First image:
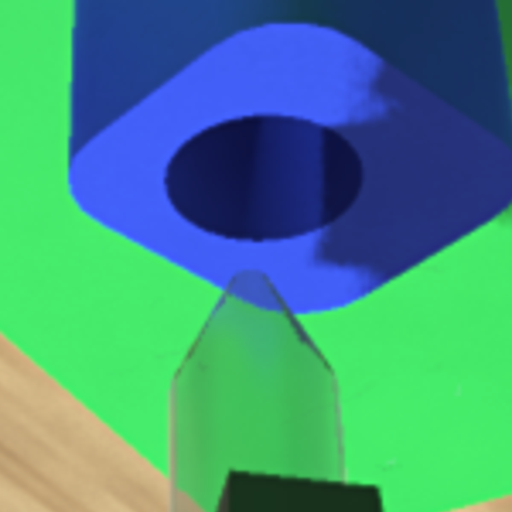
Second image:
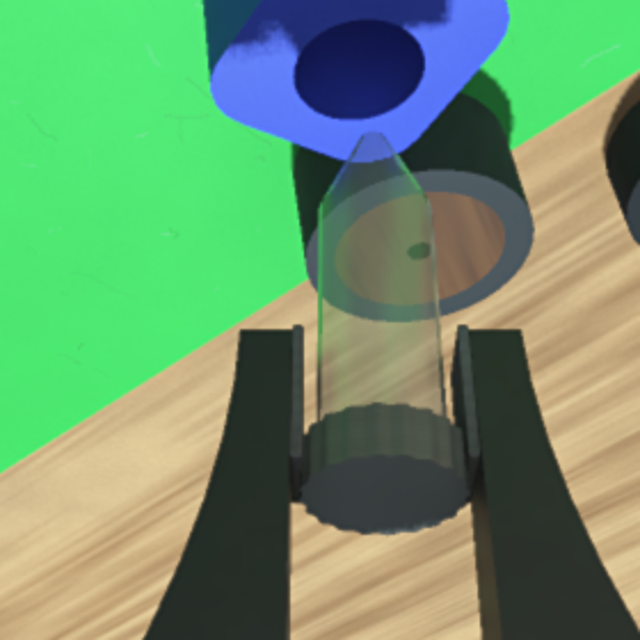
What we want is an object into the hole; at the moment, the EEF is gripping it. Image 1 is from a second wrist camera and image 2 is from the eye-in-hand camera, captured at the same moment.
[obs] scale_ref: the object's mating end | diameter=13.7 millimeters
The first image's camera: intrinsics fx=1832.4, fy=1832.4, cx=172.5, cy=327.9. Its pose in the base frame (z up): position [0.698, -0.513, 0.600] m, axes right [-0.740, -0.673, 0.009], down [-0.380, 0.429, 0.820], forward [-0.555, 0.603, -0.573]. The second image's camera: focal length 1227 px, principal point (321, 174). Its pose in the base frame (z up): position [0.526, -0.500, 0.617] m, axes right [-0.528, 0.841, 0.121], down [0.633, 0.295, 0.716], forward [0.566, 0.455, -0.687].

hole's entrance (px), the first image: (263, 180)
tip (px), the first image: (249, 283)
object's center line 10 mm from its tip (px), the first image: (253, 371)
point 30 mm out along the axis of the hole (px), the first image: (277, 472)
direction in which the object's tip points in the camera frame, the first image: [0.00, -0.74, 0.67]
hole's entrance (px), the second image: (359, 71)
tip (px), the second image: (372, 140)
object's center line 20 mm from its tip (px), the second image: (376, 265)
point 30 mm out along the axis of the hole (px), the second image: (396, 242)
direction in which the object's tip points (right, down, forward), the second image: [0.01, -0.74, 0.67]
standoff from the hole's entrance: 11.4 mm
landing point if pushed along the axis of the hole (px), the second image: (360, 81)
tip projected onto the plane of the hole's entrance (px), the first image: (245, 179)
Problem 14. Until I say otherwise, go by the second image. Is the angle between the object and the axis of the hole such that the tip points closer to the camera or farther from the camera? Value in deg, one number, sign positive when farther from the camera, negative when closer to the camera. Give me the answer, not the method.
-0.4
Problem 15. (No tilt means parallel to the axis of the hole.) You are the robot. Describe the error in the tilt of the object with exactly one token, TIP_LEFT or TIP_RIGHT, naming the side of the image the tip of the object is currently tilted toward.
TIP_RIGHT
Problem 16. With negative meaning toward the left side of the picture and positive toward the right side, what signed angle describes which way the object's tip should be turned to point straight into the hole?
-7.5°
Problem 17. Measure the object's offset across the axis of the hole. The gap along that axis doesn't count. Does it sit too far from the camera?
Yes.
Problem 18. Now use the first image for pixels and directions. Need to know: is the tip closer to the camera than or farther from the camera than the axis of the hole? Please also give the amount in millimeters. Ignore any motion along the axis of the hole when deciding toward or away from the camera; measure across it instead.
0.3 mm closer
